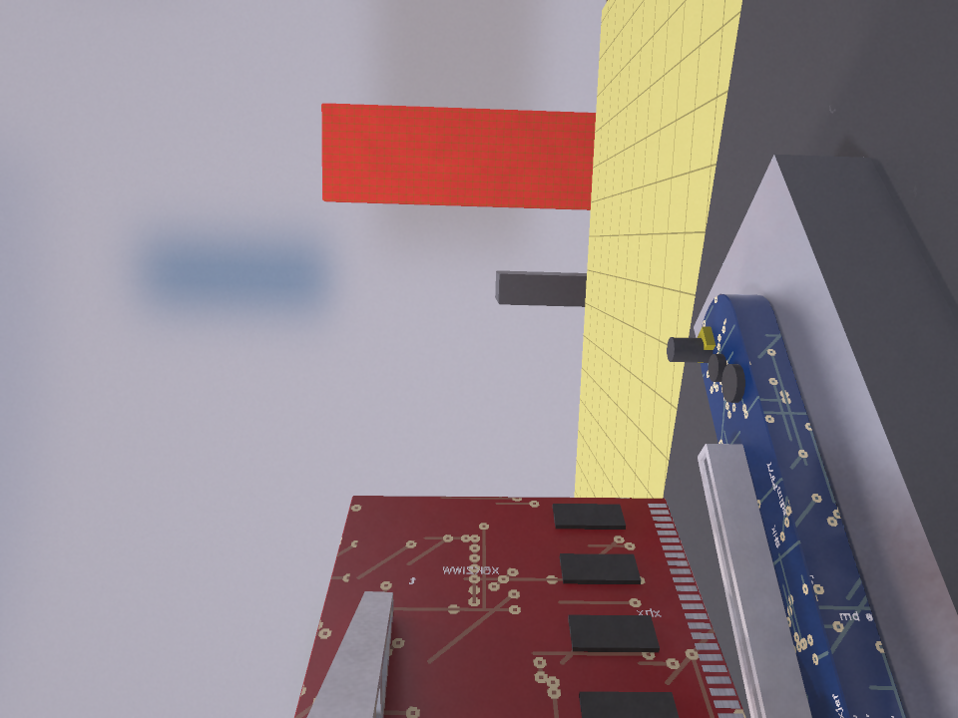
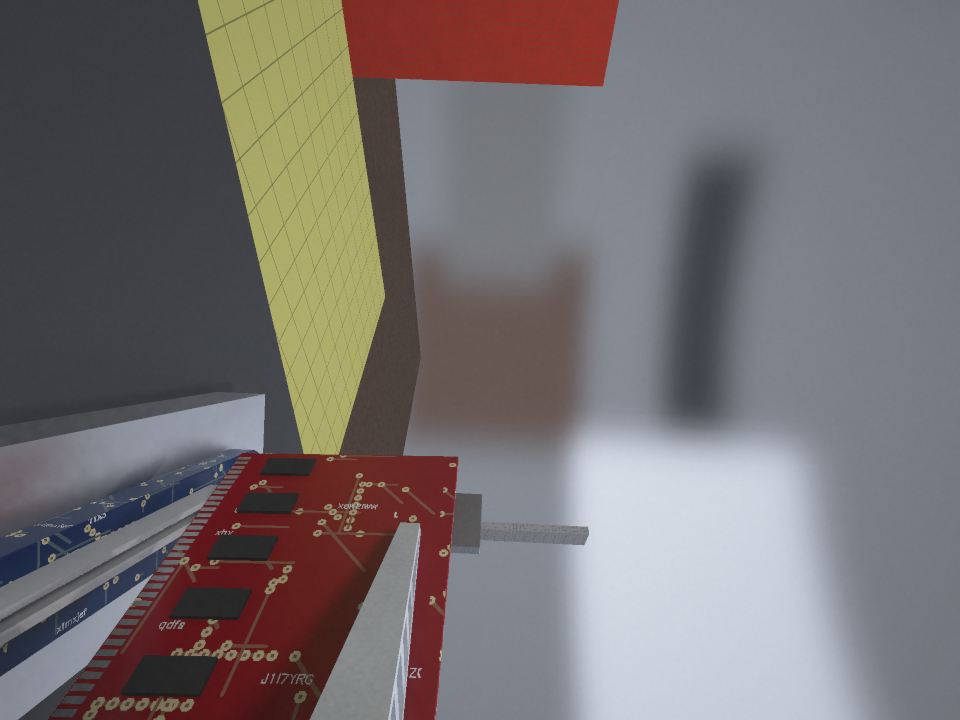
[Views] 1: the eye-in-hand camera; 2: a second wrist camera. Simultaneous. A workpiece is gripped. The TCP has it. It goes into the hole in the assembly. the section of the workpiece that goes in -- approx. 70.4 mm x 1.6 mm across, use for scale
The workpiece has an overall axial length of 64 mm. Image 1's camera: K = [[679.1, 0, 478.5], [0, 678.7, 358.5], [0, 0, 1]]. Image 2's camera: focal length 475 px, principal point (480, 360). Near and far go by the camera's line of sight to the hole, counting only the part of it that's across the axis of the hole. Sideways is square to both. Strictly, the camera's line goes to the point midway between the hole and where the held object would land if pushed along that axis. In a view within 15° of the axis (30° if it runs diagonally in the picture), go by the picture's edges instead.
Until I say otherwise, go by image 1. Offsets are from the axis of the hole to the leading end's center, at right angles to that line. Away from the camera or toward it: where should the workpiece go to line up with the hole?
Away from it

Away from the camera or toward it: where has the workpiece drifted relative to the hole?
Toward it

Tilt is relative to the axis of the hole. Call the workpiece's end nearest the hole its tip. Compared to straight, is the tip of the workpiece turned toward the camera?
Yes

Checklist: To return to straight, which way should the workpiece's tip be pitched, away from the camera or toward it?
The tip should be pitched 2° away from the camera.

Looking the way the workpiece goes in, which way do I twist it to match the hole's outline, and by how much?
Clockwise, 26°

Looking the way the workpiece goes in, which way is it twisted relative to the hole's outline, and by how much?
Counterclockwise, 26°
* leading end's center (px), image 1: (717, 643)
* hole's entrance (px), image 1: (744, 654)
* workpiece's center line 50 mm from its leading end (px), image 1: (404, 641)
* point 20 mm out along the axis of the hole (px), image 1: (622, 652)
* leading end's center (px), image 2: (170, 552)
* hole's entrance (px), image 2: (146, 544)
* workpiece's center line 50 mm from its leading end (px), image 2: (387, 557)
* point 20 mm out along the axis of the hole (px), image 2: (233, 549)
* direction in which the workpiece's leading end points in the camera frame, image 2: [-1.00, -0.01, 0.01]
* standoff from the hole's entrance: 5.0 mm
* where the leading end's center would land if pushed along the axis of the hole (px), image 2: (149, 551)
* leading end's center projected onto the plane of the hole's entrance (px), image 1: (748, 644)
